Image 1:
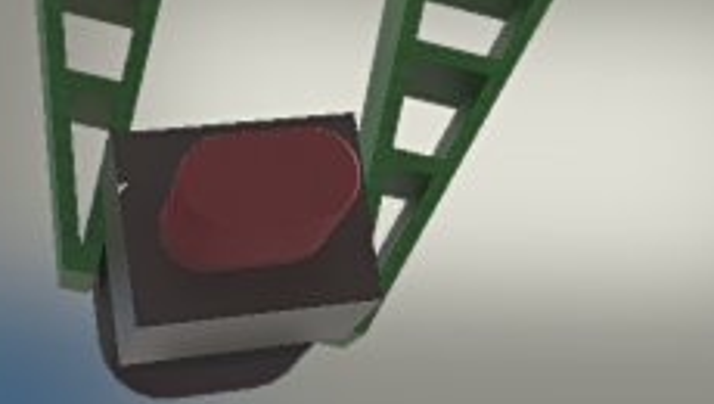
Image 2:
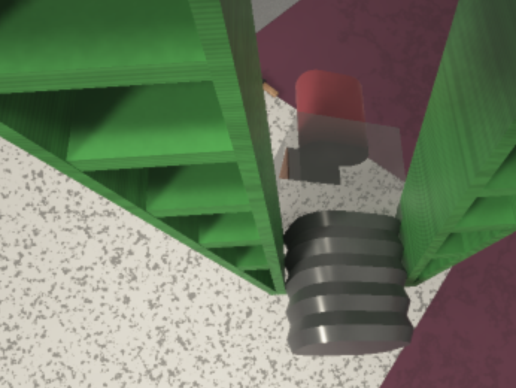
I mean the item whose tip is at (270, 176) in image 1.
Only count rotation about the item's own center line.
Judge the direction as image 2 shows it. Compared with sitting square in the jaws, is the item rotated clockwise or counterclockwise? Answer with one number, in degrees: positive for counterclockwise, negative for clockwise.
-19
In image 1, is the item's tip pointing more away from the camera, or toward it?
Toward
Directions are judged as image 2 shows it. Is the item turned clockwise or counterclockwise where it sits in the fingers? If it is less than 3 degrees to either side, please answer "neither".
Clockwise
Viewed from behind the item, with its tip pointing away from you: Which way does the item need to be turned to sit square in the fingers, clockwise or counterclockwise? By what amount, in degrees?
Counterclockwise, 19 degrees
